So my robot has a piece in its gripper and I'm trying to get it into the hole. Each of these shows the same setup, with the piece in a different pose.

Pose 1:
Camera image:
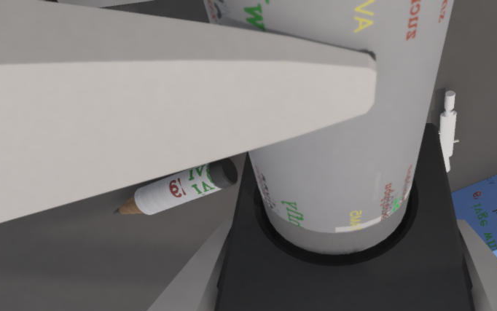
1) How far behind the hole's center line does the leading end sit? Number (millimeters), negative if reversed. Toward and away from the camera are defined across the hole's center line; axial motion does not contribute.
-3.1
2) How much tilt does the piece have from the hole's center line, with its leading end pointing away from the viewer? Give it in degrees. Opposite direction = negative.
-1
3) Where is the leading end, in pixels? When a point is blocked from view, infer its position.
(336, 196)

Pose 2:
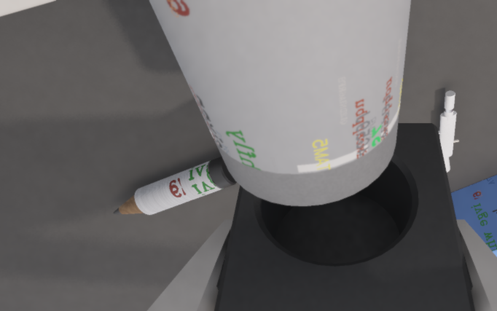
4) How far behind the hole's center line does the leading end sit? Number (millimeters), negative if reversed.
-2.7
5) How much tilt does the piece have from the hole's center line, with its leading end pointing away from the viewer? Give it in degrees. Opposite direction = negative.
0
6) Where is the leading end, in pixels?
(310, 141)

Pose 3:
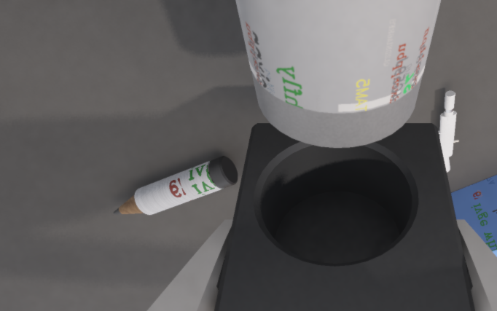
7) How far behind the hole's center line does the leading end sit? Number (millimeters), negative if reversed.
15.5
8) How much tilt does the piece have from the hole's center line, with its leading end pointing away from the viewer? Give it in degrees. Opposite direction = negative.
2
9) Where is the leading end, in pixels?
(337, 93)
